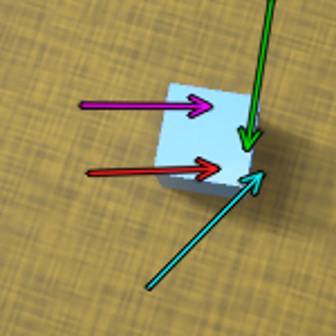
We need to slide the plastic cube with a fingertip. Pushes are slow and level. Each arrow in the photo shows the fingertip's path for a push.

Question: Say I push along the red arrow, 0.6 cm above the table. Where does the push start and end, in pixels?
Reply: From (89, 173) to (216, 168)

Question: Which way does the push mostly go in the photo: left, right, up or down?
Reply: right

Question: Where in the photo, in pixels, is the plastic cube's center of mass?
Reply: (209, 143)

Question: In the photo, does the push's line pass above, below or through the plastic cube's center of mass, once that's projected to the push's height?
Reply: Below it

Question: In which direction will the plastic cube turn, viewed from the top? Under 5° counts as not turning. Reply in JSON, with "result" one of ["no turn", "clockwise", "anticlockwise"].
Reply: {"result": "anticlockwise"}
